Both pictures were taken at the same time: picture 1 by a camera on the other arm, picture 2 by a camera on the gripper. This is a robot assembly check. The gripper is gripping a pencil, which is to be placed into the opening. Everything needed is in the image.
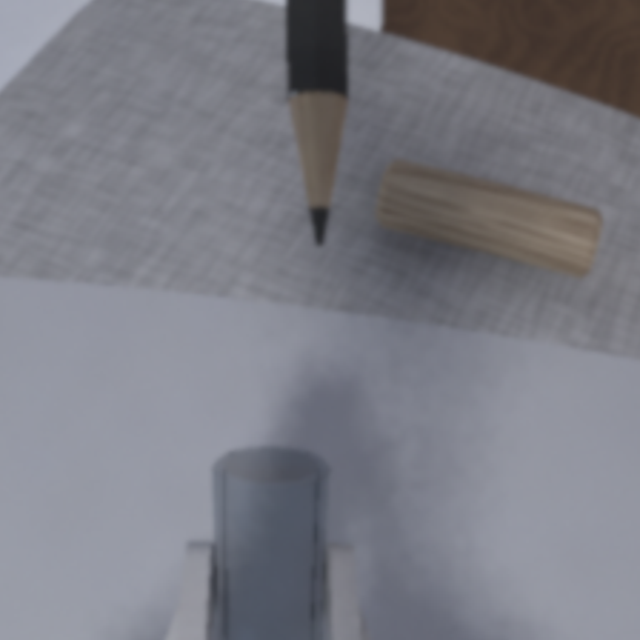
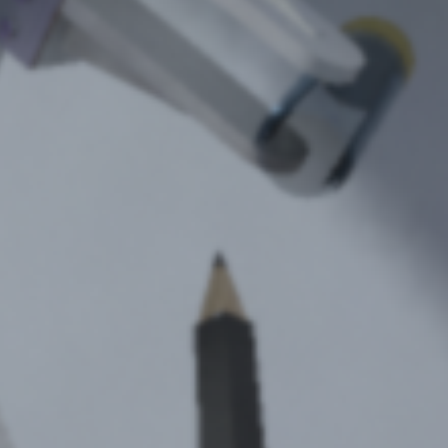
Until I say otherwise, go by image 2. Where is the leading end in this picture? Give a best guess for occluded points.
(218, 254)
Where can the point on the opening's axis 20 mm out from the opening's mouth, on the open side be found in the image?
(270, 201)
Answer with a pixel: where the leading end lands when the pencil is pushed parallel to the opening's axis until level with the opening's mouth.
(276, 173)
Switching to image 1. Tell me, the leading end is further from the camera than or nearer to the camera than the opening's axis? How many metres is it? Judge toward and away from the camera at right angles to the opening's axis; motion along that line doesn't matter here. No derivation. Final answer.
Nearer, 0.0020 m
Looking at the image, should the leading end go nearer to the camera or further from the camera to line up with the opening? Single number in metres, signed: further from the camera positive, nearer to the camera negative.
0.0020
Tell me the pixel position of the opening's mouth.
(271, 465)
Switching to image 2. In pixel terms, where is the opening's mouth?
(303, 152)
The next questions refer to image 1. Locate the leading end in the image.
(319, 245)
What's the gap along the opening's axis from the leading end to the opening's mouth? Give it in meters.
0.0311 m
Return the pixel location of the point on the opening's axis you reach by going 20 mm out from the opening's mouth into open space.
(273, 324)
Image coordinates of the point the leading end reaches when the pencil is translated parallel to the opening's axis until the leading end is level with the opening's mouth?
(312, 471)
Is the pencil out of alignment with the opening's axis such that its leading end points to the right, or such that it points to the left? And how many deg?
Right, 1.5°
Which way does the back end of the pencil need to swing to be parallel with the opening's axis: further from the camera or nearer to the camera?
Nearer
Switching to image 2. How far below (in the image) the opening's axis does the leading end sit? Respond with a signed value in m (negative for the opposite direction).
0.0041
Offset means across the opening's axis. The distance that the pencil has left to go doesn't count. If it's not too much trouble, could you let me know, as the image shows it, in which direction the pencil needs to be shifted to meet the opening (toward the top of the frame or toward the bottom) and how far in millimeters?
Toward the top of the frame, 4.1 mm
